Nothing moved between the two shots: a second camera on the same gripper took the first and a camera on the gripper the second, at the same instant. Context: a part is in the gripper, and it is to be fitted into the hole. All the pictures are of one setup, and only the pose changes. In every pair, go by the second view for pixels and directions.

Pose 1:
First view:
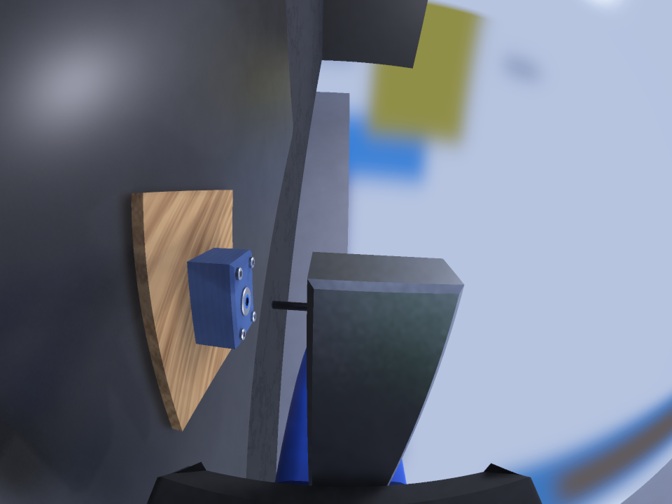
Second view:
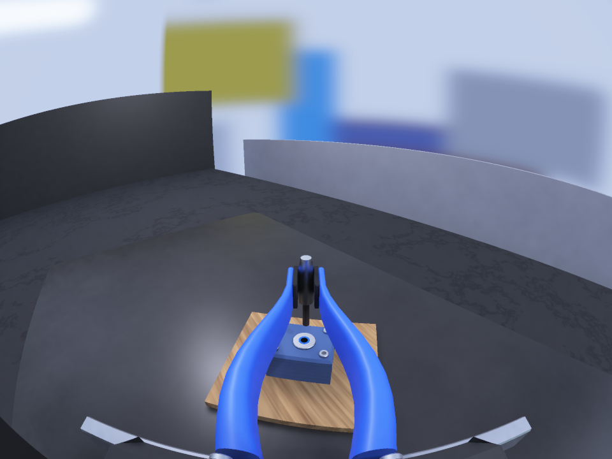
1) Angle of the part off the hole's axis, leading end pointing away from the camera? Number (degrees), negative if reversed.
0
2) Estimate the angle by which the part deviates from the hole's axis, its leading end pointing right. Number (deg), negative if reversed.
0
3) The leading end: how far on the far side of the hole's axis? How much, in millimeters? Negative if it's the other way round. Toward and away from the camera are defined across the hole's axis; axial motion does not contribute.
0.8
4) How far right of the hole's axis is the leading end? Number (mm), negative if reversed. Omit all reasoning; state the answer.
1.2

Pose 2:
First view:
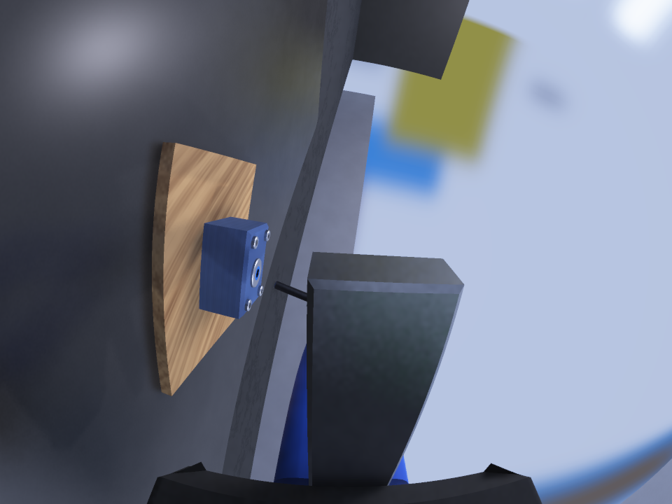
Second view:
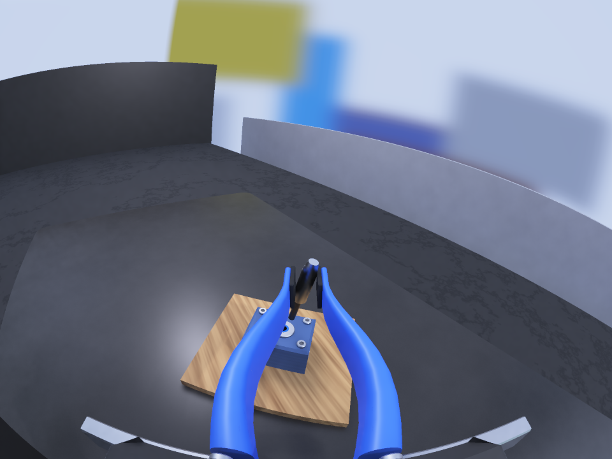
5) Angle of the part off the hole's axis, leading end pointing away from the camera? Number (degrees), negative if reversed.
5
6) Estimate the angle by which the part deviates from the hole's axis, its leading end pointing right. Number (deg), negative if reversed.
-10
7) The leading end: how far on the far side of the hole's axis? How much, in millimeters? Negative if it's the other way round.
0.3
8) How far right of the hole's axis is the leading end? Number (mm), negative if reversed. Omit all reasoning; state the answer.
4.1

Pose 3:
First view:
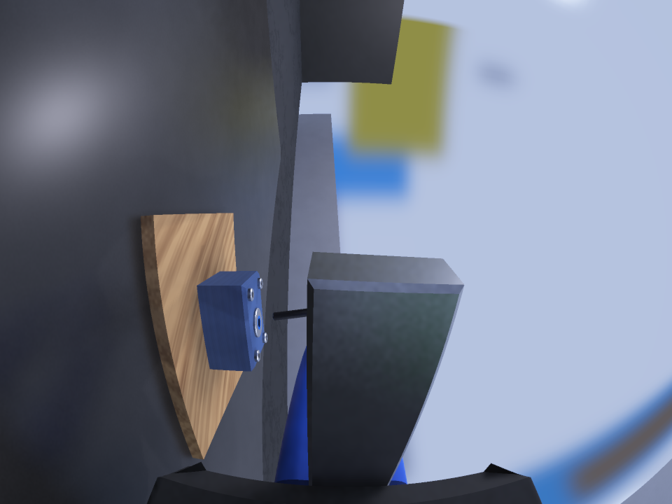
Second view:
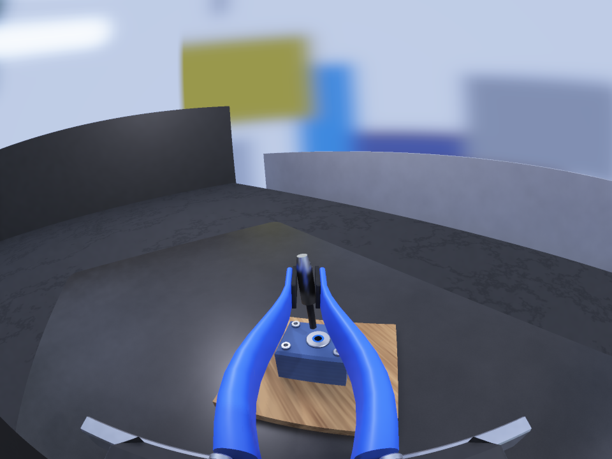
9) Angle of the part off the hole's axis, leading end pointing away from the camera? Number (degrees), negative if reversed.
-4
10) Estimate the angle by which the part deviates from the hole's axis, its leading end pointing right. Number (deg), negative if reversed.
5
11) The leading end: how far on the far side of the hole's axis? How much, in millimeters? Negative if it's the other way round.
1.6
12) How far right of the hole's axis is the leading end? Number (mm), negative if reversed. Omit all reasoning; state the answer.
-2.4

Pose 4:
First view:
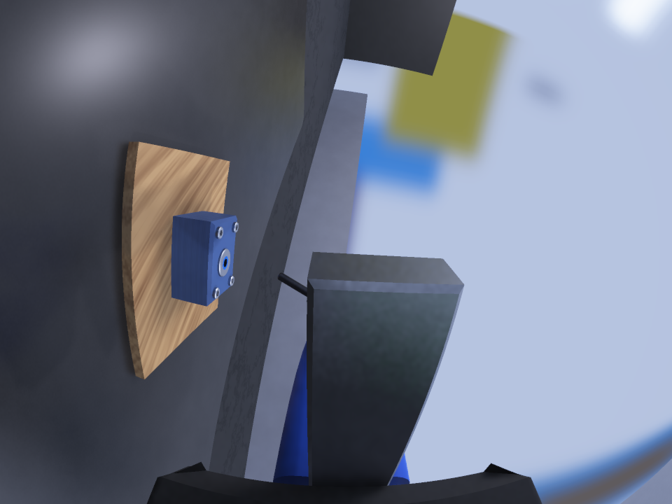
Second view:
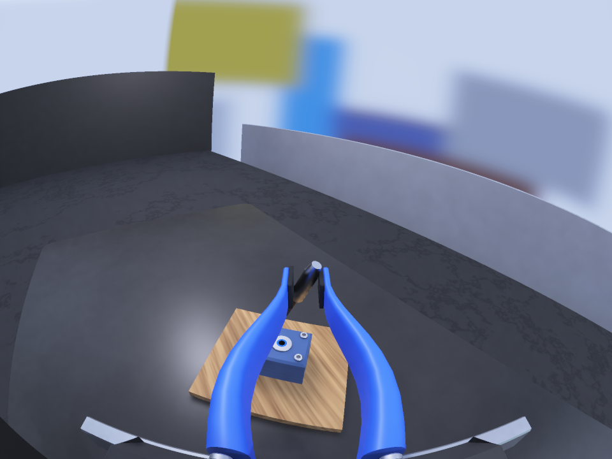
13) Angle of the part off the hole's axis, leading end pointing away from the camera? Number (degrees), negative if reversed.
12
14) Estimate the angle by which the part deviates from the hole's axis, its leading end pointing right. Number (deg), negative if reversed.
-18
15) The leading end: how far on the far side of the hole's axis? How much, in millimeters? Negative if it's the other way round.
-0.6
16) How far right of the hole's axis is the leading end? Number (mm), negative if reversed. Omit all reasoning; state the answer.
1.1

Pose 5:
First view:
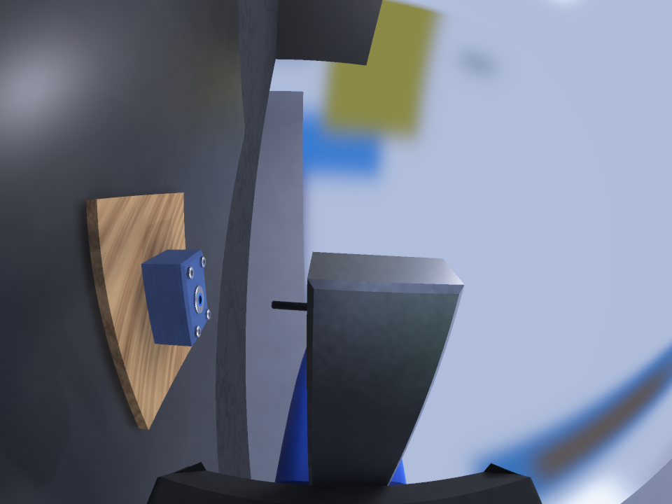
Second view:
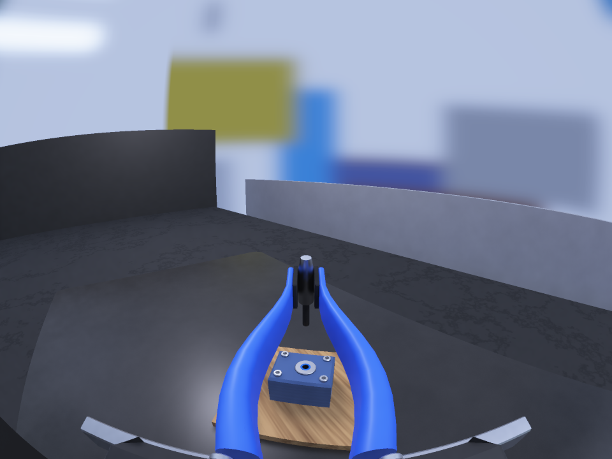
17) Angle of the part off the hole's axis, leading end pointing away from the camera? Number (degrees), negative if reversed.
8
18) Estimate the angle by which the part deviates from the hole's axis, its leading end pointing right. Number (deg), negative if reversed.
0
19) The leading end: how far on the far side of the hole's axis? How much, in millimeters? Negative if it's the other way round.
-3.4
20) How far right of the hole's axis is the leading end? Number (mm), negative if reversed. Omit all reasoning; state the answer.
0.2

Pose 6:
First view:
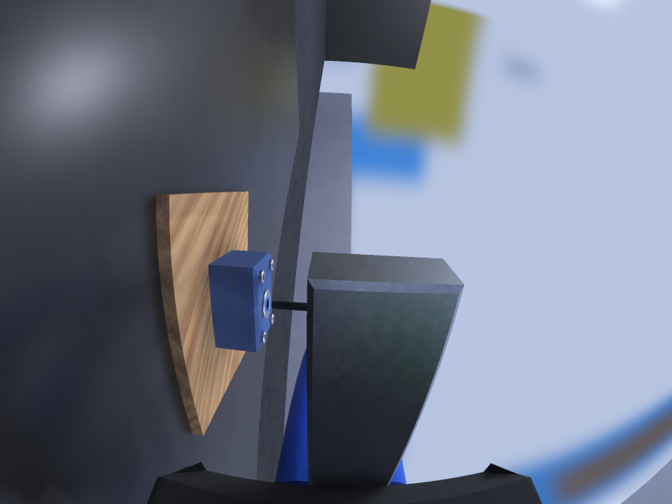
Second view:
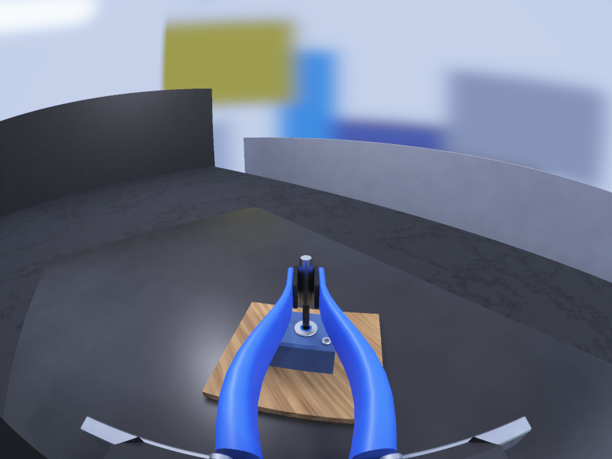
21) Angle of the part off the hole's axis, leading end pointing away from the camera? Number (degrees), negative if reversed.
0
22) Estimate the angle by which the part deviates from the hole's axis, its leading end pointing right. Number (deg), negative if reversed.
0
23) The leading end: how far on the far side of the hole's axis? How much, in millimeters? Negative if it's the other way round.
0.0
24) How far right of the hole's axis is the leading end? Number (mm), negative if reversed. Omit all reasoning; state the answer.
0.0
